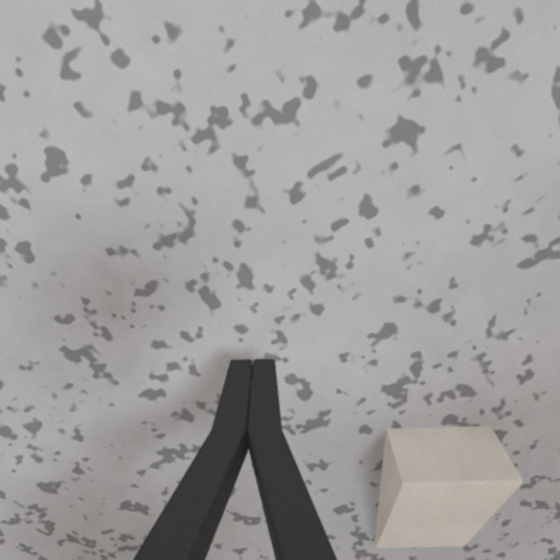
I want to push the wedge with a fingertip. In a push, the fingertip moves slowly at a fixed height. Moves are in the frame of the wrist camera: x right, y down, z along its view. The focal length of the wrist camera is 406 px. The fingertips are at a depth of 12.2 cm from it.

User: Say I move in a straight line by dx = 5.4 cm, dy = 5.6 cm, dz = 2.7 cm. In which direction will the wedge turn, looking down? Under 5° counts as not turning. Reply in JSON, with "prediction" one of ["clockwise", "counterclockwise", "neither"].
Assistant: {"prediction": "neither"}

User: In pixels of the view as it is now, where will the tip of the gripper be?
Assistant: (404, 508)

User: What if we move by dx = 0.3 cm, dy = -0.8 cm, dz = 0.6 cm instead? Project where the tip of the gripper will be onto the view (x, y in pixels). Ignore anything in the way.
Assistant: (264, 341)
